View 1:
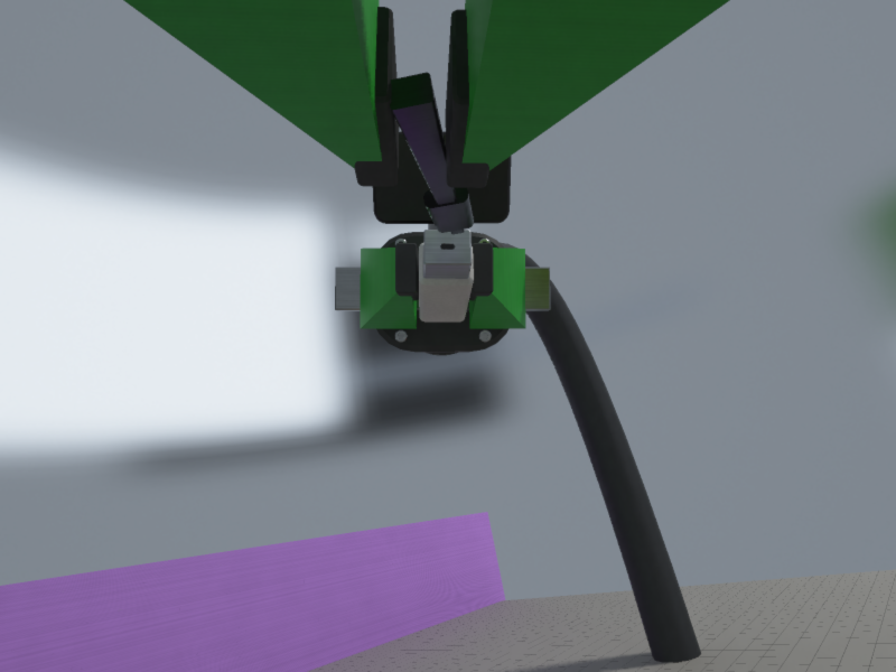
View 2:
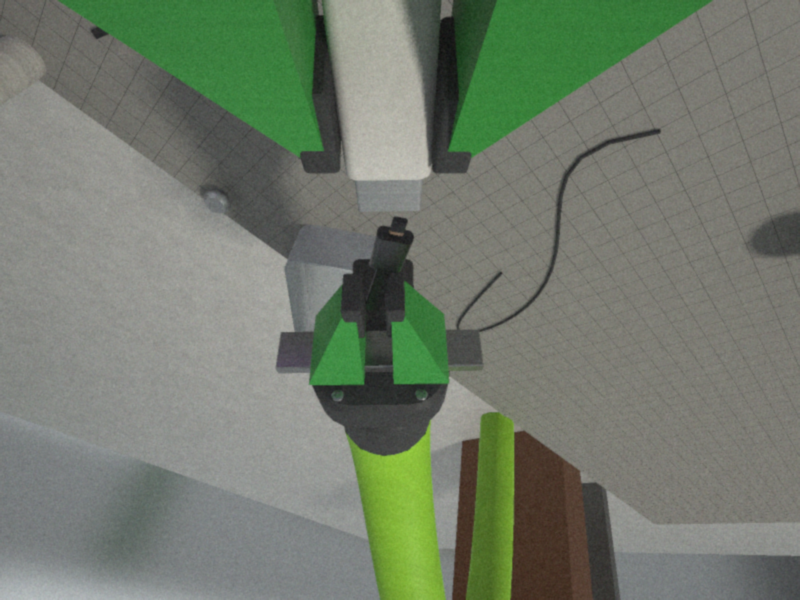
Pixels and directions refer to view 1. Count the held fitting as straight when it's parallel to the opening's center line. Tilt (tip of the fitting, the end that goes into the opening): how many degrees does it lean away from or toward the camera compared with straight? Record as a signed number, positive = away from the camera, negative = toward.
17°
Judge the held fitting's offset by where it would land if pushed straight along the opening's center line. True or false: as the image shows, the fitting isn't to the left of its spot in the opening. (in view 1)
True
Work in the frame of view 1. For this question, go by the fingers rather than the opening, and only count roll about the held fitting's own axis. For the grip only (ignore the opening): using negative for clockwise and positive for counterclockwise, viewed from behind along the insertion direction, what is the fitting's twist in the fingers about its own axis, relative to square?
8°
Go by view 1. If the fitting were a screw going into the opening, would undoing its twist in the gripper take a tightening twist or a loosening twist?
It would take a tightening twist of 8 degrees.
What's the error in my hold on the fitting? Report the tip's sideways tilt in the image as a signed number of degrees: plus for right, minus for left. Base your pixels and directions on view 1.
7°
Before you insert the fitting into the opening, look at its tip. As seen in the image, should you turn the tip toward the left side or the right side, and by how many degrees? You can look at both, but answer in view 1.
The left side, 7 degrees
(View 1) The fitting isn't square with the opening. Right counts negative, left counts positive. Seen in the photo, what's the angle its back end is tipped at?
7°
